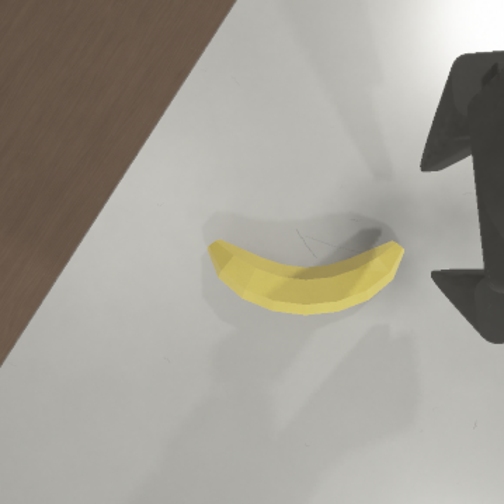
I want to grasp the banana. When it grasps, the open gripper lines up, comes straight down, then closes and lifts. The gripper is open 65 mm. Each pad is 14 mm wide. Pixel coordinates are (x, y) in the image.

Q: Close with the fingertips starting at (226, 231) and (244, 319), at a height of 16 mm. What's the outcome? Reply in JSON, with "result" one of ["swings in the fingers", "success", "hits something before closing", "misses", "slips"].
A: {"result": "slips"}
